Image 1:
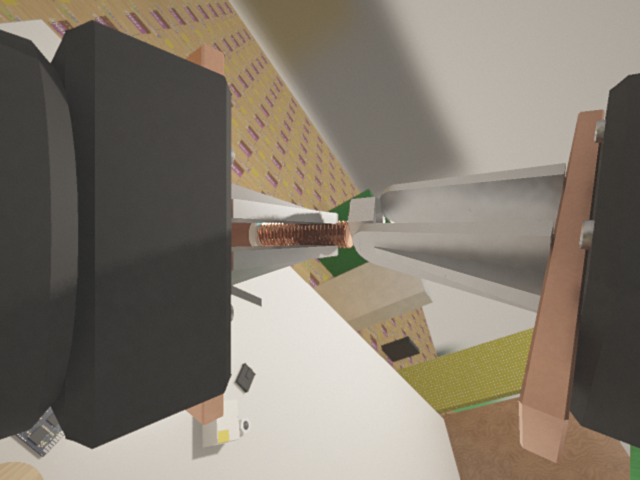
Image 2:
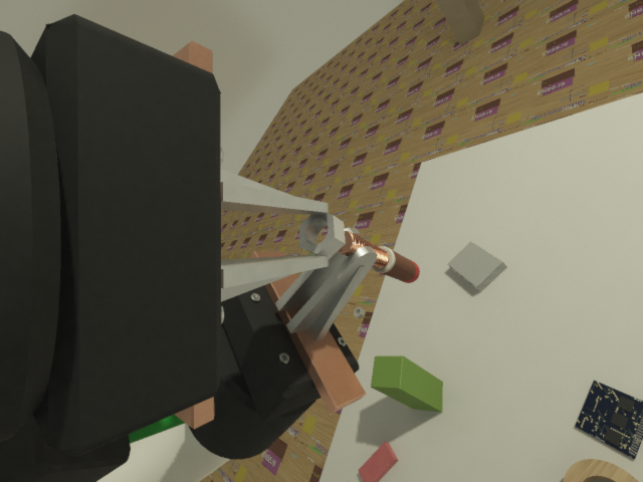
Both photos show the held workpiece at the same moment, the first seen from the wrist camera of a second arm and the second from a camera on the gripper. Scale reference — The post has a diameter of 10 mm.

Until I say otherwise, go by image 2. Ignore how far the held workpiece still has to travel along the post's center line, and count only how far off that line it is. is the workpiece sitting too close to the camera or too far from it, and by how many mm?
too far from the camera, 5 mm
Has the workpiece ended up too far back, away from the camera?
Yes
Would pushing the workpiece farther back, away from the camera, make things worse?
Yes
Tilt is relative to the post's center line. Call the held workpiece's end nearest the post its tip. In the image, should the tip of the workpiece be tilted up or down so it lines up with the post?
up
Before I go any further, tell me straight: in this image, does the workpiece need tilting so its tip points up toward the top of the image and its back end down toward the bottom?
Yes
